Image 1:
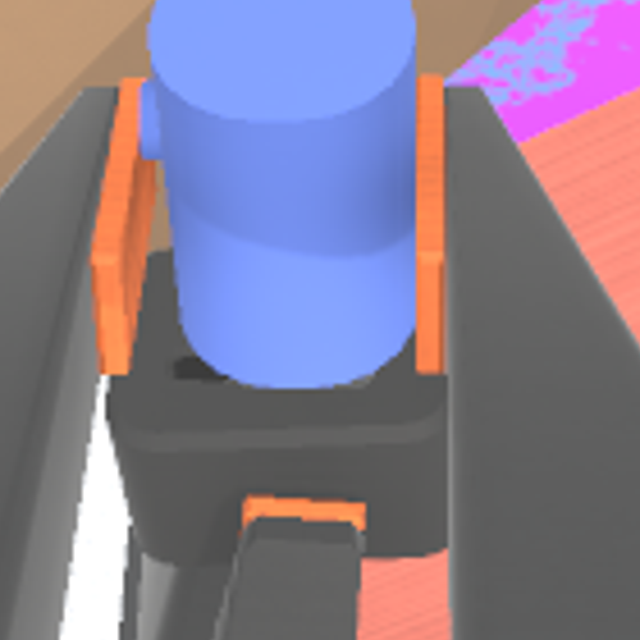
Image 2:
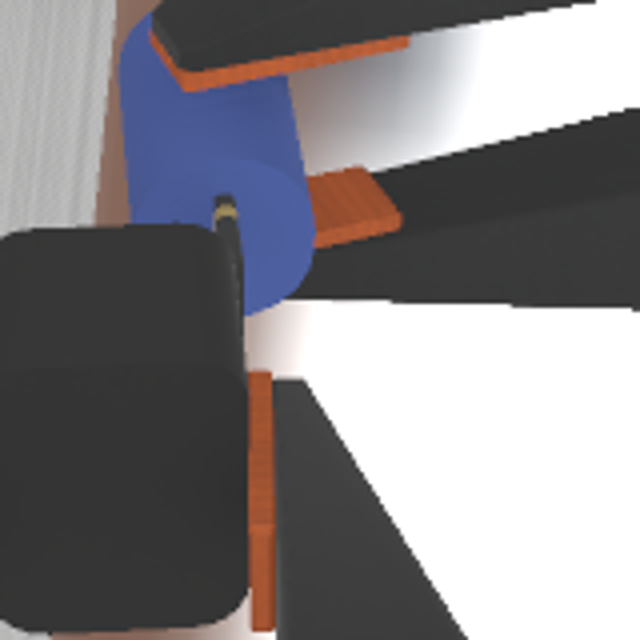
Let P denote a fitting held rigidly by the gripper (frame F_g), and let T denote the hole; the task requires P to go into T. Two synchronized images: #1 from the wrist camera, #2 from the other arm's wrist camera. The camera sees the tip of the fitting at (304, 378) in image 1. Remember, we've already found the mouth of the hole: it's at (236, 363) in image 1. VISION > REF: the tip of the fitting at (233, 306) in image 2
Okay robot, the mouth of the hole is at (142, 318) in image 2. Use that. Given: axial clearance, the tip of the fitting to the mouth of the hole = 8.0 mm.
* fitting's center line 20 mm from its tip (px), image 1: (292, 188)
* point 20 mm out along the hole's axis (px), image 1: (204, 187)
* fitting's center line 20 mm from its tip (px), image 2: (213, 164)
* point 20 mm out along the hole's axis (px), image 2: (131, 158)
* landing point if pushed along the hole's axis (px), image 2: (240, 373)
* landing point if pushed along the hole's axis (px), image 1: (314, 444)
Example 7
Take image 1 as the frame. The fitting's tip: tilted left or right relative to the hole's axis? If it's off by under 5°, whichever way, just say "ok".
ok
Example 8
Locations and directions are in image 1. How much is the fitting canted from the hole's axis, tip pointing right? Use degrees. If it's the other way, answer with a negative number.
-3
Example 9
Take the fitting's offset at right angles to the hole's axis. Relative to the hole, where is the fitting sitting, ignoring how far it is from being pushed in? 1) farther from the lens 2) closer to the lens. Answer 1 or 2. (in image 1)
2
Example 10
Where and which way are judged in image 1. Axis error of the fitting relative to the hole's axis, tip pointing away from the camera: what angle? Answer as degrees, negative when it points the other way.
0
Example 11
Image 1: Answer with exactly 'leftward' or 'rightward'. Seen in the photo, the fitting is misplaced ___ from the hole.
rightward
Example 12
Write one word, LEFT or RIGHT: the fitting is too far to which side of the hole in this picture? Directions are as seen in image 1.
RIGHT
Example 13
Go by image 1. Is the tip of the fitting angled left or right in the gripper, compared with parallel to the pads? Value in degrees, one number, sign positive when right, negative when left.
0
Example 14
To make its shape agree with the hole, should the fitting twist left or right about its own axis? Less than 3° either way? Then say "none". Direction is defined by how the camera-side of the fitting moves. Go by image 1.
none
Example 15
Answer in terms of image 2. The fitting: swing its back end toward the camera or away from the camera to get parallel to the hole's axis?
toward
